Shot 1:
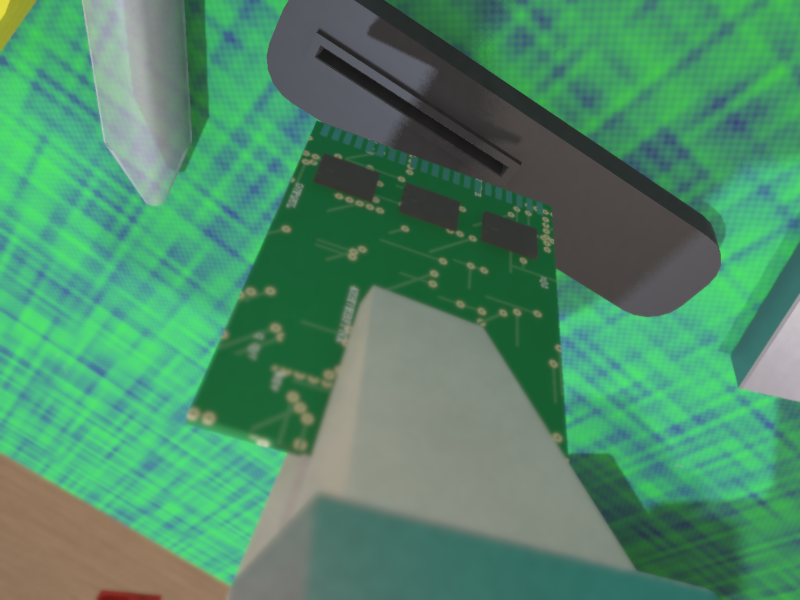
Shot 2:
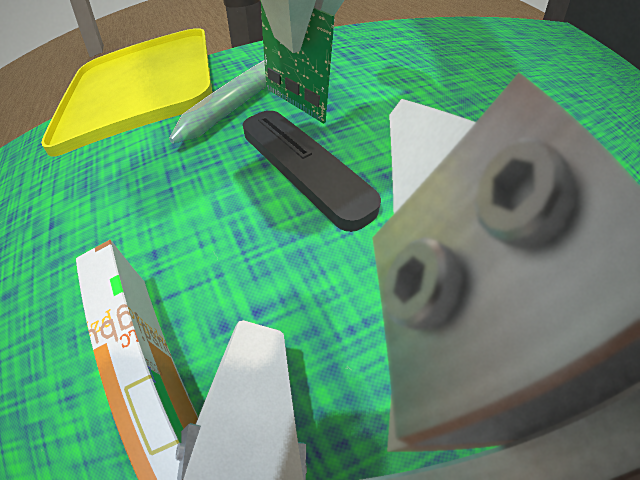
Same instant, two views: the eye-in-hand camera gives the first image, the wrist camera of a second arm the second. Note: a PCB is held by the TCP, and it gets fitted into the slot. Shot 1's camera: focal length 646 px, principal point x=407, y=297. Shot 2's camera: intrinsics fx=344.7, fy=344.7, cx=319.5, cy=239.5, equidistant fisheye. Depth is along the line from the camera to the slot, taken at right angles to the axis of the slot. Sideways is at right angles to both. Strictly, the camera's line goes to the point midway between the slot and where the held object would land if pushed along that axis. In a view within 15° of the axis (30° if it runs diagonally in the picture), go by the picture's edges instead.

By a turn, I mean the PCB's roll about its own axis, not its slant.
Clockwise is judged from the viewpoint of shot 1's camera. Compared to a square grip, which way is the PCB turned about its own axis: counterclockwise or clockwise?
Counterclockwise

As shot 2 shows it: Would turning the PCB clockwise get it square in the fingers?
Yes

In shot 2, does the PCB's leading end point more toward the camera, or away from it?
Away
